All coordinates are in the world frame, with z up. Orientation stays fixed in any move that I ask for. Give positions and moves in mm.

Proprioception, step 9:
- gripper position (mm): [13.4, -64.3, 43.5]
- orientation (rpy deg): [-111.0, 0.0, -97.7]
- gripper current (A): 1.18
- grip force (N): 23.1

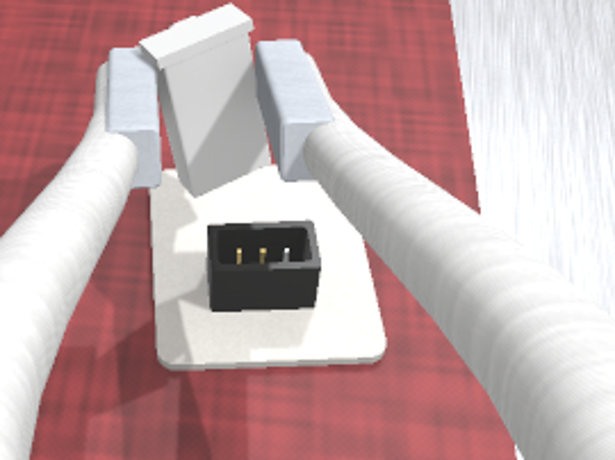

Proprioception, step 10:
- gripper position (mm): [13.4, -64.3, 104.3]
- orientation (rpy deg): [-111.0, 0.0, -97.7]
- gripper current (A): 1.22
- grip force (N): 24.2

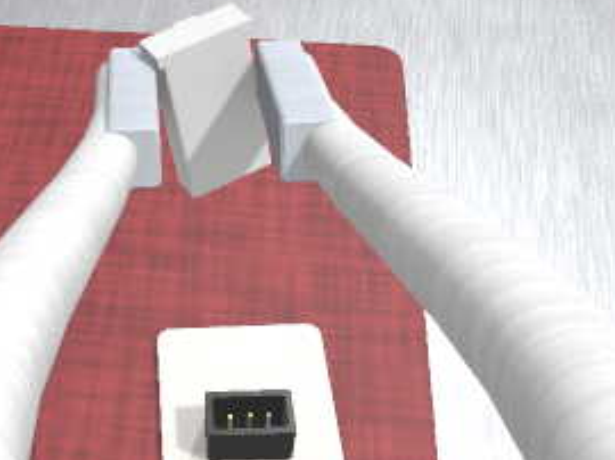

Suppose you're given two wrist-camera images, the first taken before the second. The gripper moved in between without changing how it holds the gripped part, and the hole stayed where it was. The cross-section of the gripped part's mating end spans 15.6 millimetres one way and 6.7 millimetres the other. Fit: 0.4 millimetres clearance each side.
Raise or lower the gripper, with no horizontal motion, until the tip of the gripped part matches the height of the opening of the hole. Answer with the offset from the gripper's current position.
[0.0, 0.0, -70.3]

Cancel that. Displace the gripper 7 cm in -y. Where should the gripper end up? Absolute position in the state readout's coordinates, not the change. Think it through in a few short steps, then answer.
Now at [13.4, -64.3, 104.3]
Move by [0.0, -70.0, 0.0]
x: 13.4 + 0.0 = 13.4
y: -64.3 - 70.0 = -134.3
z: 104.3 + 0.0 = 104.3
=> [13.4, -134.3, 104.3]
